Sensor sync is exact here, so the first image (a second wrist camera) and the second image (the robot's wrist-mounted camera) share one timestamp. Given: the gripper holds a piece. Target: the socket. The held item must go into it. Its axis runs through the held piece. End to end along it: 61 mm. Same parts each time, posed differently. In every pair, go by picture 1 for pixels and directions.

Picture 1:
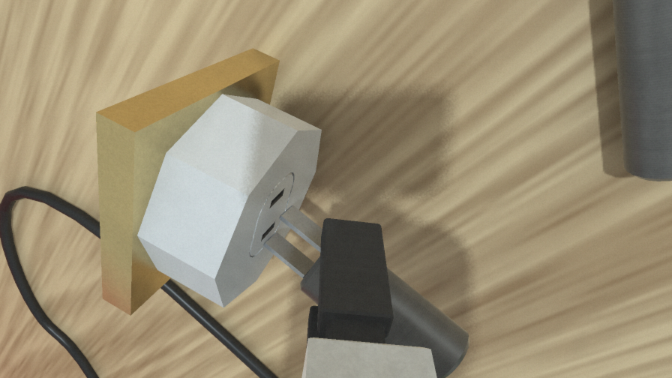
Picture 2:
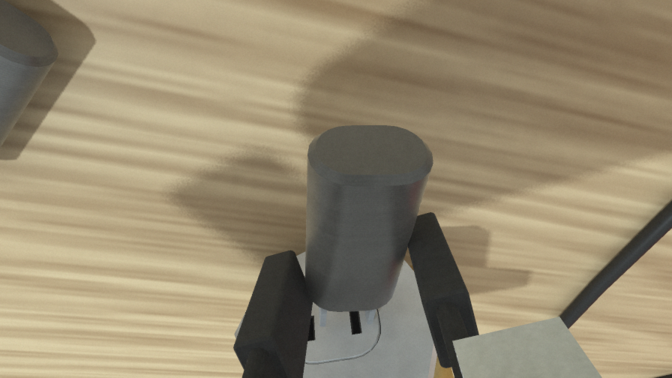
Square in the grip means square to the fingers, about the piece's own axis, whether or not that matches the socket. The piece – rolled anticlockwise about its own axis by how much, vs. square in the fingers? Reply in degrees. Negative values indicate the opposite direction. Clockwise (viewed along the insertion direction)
-2
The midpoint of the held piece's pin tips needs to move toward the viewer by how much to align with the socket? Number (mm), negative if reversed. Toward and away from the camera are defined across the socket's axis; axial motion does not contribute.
3.6
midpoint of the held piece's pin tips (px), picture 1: (277, 225)
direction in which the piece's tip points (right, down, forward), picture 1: [-0.78, -0.62, 0.10]
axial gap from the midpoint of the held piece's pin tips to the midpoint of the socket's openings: 1.7 mm

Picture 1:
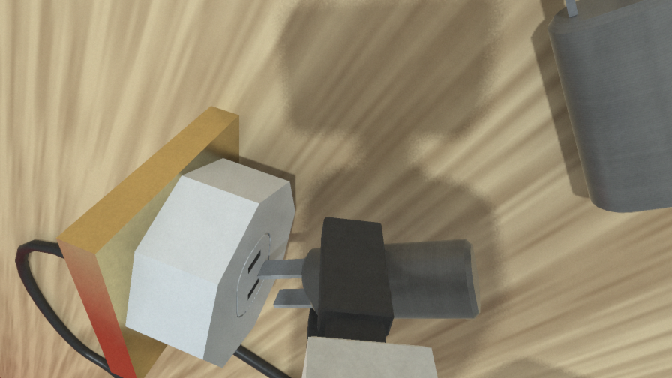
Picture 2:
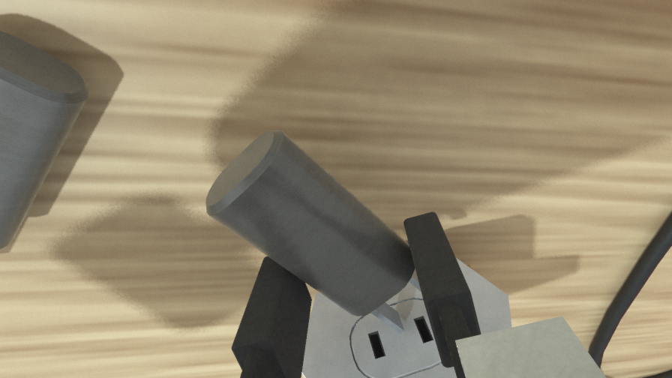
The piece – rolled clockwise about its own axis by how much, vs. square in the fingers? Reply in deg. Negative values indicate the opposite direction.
-6
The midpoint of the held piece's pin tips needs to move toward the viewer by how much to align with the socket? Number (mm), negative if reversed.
7.6
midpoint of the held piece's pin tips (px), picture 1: (268, 284)
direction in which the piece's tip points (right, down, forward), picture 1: [-0.93, 0.10, 0.36]
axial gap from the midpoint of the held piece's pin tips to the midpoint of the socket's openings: 3.4 mm

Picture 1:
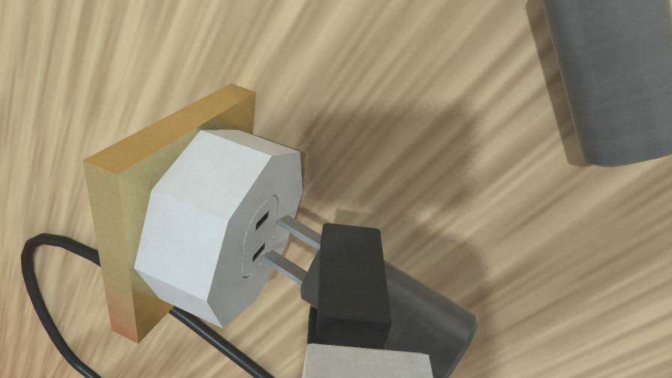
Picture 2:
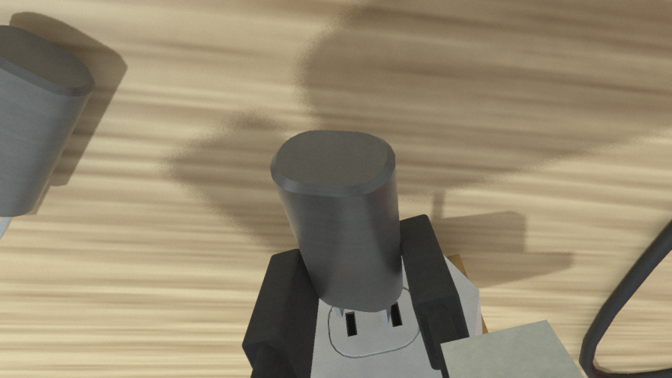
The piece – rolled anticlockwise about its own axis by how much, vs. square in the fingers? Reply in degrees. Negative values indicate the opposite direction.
-20
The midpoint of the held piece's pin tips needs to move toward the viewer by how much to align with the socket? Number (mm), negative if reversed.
-0.6
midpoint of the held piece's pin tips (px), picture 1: (273, 236)
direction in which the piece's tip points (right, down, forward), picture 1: [-0.84, -0.48, 0.25]
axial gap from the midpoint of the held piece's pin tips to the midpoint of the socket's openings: 3.9 mm
